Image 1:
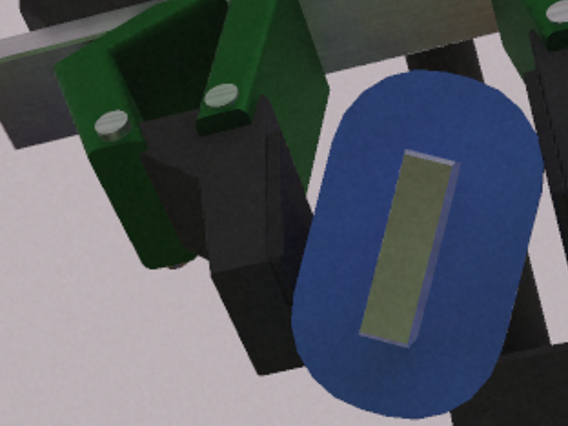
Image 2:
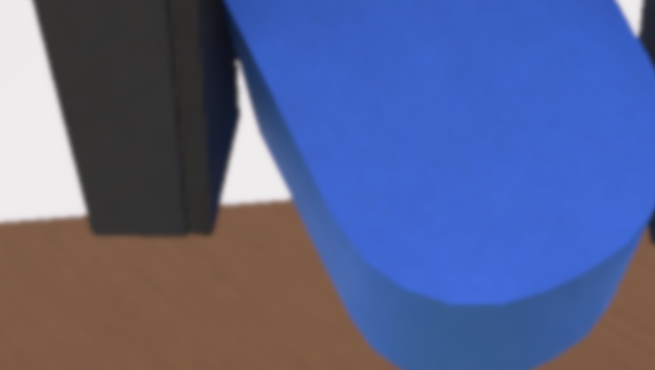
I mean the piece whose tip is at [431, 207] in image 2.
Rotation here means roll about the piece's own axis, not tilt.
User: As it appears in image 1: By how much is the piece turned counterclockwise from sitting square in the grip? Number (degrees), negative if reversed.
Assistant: -27
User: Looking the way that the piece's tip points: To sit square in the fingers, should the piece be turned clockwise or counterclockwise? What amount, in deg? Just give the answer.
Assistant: Clockwise, 27°
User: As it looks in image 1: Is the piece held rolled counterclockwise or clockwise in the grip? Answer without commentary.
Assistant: Clockwise
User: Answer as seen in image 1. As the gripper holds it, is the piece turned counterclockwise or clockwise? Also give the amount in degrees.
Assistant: Clockwise, 27°
